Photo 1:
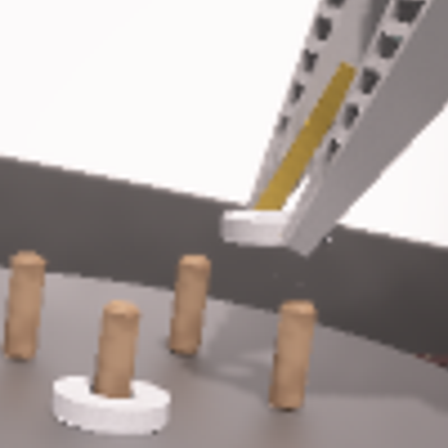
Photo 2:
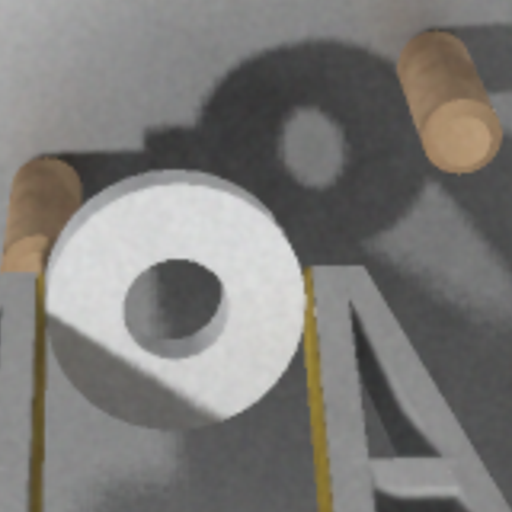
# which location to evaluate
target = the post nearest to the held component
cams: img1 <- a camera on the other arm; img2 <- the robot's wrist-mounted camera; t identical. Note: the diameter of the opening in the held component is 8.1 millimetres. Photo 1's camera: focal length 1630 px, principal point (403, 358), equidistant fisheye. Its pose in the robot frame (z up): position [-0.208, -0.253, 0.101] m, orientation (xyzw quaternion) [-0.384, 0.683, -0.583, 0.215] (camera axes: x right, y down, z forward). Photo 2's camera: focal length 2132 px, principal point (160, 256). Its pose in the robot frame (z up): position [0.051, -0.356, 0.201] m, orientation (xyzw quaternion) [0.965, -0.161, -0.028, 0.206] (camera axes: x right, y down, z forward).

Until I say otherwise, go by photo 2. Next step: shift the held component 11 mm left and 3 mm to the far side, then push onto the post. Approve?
No. Tilt the held component's back end 4 deg left and 6 deg to the far side, pivoting on its leading end. Then make that move, and slide it straight on.
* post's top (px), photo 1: (299, 302)
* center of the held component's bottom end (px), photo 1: (276, 239)
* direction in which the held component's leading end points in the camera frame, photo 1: [-0.03, 0.98, 0.19]
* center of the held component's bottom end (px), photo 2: (170, 291)
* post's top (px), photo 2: (38, 276)
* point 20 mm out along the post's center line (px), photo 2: (28, 389)
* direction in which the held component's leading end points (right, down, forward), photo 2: [-0.09, -0.31, 0.95]
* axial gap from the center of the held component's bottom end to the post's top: 9 mm
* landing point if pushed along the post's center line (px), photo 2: (168, 243)
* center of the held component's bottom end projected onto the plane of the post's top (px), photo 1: (269, 287)
